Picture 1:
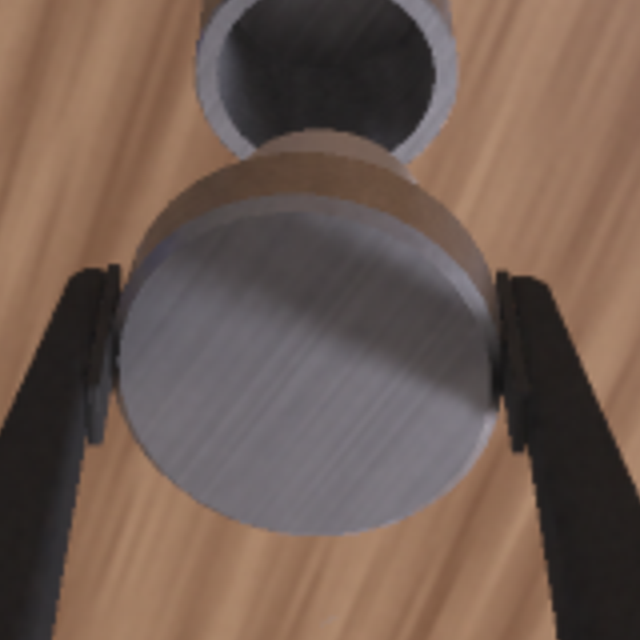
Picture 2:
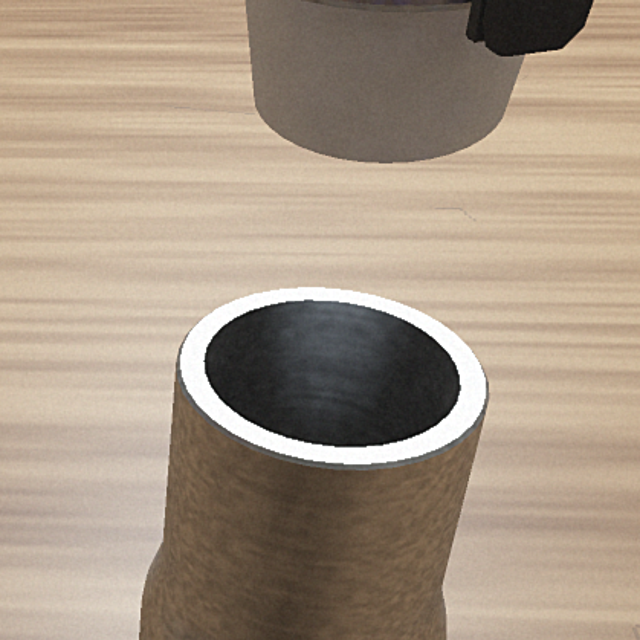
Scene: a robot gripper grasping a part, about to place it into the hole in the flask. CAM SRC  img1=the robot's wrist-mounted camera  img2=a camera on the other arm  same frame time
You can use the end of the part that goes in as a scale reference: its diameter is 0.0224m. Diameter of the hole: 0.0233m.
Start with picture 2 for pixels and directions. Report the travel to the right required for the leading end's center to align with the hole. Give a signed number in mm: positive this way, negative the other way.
0
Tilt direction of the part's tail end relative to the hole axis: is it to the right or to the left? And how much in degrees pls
left, 2°
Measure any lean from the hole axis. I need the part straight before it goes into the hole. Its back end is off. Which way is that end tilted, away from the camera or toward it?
Toward the camera.
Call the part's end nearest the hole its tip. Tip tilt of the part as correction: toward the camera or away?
As correction, the tip should be tilted 6° toward the camera.
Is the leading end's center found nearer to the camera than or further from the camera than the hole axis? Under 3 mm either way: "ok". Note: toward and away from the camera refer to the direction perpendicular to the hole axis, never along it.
ok
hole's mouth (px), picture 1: (325,77)
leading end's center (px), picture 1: (323,226)
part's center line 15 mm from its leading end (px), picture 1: (311,316)
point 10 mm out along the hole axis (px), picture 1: (326,126)
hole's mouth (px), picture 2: (330,368)
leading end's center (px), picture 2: (377,95)
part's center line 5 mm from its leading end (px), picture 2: (385,38)
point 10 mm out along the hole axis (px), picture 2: (344,276)
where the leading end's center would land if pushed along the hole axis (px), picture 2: (333,369)
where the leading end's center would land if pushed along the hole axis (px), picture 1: (323,78)
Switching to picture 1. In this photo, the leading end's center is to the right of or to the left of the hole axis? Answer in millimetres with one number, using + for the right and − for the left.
0
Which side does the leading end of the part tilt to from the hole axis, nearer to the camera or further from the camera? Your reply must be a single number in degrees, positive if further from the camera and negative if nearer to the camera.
5
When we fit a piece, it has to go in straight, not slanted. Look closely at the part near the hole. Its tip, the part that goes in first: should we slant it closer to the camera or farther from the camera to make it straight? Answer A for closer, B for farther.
A
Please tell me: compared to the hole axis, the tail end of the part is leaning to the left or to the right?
left
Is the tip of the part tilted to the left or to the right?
The tip is tilted to the right.
